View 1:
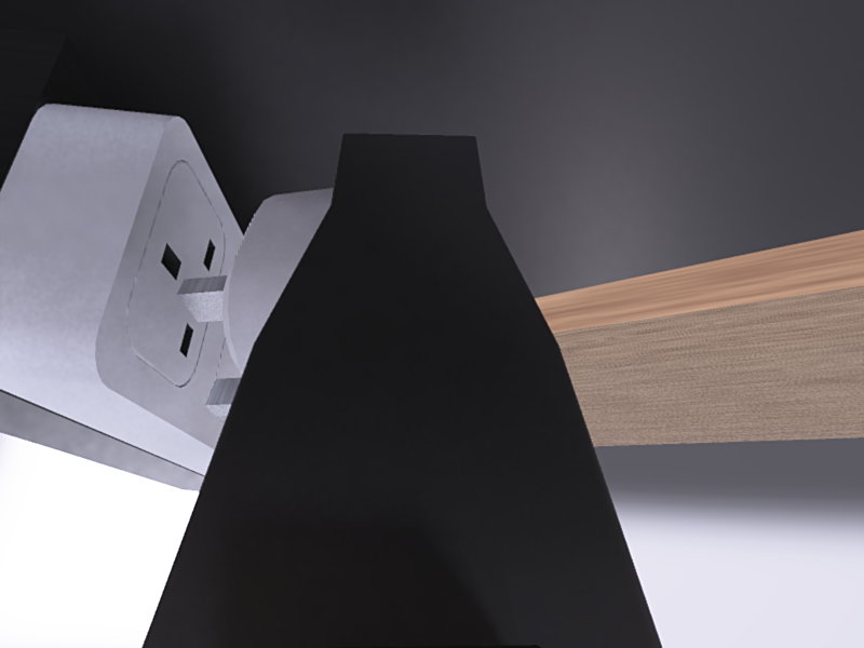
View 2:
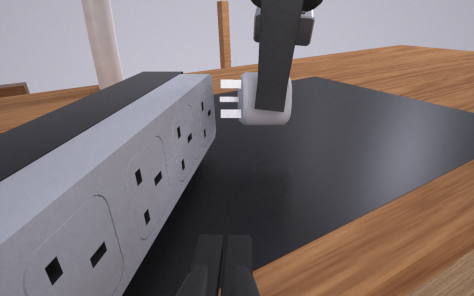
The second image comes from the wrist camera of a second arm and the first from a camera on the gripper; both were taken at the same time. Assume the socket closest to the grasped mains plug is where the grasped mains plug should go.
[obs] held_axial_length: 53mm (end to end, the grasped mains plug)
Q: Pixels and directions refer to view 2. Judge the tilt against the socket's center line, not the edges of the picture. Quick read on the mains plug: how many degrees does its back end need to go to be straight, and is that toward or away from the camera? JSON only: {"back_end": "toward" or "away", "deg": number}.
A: {"back_end": "toward", "deg": 16}

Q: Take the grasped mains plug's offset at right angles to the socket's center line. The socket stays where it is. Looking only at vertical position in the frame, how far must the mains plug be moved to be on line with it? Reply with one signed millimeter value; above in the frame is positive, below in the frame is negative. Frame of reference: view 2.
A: -13.4 mm

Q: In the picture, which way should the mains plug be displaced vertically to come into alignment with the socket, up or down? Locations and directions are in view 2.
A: Down

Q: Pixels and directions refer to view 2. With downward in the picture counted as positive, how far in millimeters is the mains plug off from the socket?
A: -13.4 mm
